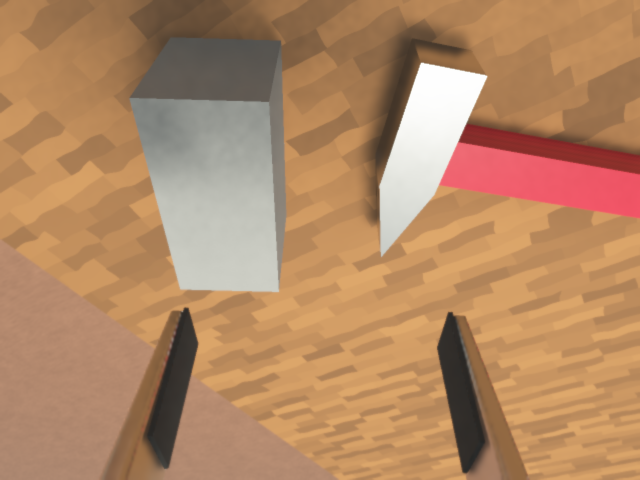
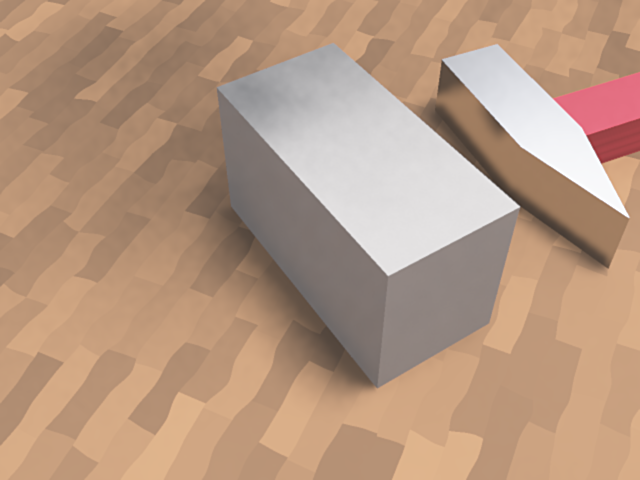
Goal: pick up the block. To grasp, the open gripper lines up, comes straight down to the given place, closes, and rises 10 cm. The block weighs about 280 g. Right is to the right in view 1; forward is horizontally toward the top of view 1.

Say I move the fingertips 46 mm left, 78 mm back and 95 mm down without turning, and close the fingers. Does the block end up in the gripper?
No
